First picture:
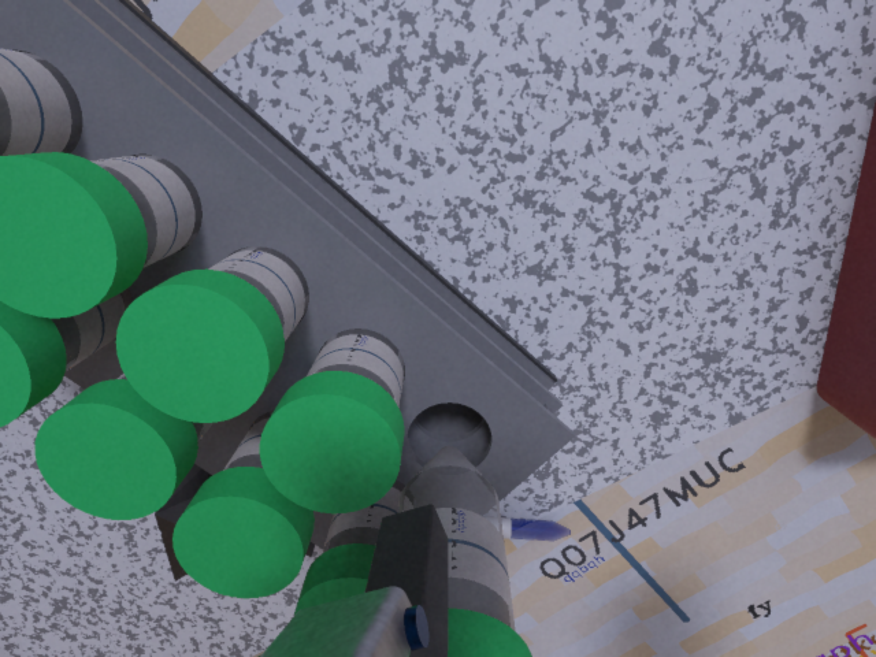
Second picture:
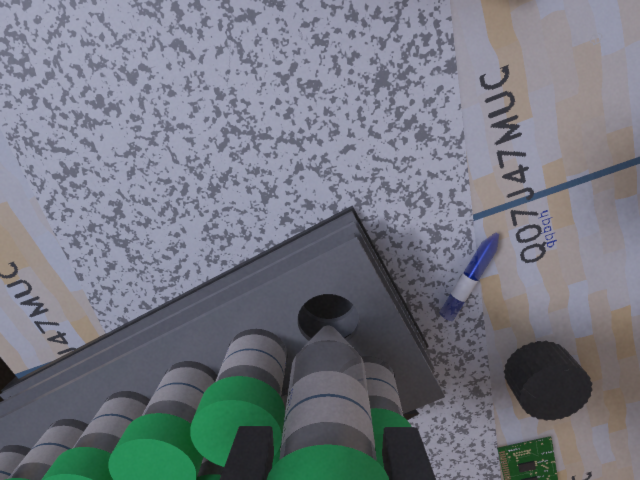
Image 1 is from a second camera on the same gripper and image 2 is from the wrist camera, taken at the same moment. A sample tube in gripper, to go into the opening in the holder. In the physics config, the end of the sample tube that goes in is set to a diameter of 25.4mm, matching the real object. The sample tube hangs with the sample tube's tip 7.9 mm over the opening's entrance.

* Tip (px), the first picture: (449, 455)
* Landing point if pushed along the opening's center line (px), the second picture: (328, 321)
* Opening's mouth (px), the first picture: (449, 440)
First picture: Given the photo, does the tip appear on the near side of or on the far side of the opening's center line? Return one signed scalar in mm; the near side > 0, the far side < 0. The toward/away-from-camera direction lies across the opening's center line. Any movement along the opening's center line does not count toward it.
0
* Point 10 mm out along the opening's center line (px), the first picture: (449, 459)
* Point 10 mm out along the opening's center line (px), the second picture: (328, 335)
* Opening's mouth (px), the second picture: (328, 321)
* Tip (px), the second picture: (328, 332)
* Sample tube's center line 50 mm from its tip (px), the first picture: (448, 596)
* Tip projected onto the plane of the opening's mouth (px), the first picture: (449, 439)
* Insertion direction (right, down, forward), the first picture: [0.01, -0.36, 0.93]
